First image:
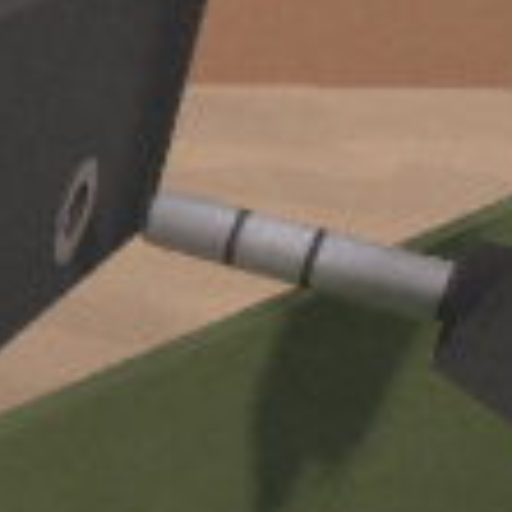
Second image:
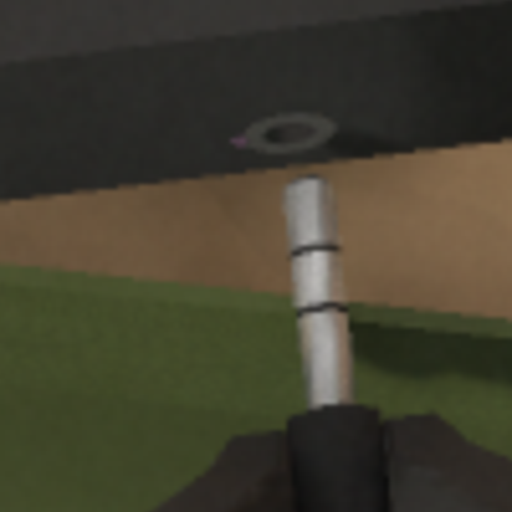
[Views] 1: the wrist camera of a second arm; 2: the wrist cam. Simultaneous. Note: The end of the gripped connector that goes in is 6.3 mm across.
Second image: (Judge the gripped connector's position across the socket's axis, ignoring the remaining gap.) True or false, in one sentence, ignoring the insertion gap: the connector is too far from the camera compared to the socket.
False, it is not too far from the camera.
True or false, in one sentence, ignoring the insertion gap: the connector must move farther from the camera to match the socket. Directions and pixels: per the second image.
True, it must move farther from the camera.
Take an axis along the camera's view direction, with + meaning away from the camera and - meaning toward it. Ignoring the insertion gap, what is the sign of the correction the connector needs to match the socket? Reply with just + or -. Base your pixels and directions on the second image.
+
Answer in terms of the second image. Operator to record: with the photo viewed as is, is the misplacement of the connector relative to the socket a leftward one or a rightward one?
Rightward
